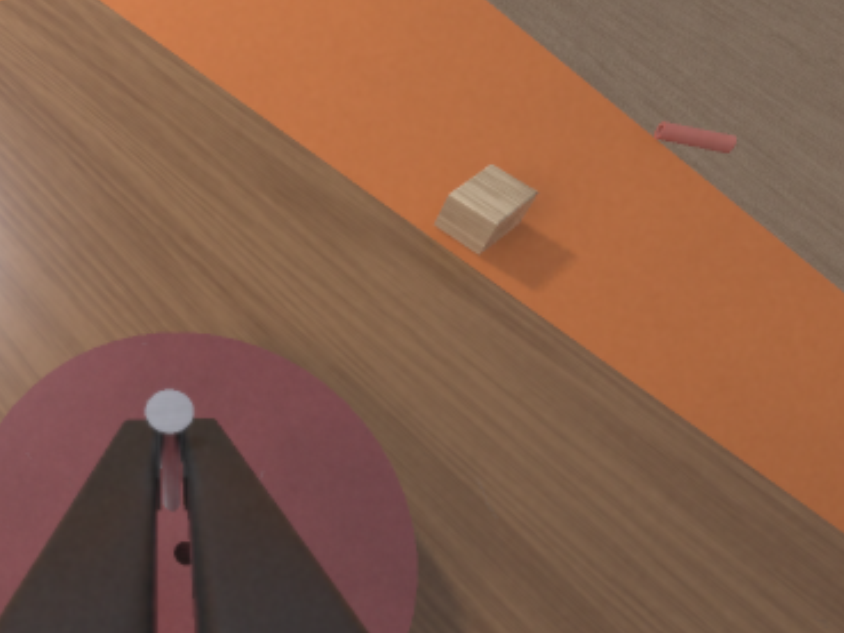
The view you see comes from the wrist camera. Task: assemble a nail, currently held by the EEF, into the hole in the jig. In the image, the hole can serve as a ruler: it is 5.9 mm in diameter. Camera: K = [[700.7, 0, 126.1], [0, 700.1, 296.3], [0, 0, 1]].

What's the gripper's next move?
Tilt the nail's top 3° to the right and 2° further from the camera, pivoting on its tip. Shift the nail 5.0 mm to the right and 6.0 mm nearer to the camera. Then push it straight in.
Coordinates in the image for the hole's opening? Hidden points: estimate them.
[185, 553]
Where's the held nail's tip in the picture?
[172, 511]
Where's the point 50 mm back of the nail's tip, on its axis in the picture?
[169, 415]
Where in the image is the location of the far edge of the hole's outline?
[187, 541]
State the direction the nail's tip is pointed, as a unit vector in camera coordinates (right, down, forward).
[0.06, 0.60, 0.80]
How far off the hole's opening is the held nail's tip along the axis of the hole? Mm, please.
9.3 mm
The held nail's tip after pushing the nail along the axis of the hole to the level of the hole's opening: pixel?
[170, 525]
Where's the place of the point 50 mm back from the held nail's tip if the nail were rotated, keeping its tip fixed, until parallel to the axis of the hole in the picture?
[187, 409]
